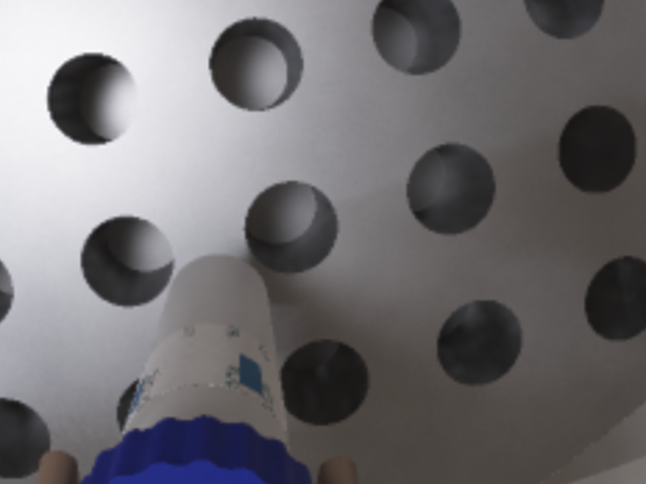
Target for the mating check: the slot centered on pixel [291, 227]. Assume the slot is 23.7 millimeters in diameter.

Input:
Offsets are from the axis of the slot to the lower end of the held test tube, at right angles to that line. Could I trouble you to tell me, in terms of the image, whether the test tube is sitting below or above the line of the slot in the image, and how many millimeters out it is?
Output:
Below, 14 mm
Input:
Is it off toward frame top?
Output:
No
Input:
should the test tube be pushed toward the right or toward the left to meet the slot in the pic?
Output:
toward the right
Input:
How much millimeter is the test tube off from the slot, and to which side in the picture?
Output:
18 mm to the left
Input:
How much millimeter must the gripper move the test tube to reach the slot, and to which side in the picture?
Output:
18 mm to the right
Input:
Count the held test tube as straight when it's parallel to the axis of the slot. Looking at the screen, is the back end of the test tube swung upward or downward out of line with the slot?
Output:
downward
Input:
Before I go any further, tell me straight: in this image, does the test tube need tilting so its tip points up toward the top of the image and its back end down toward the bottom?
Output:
No
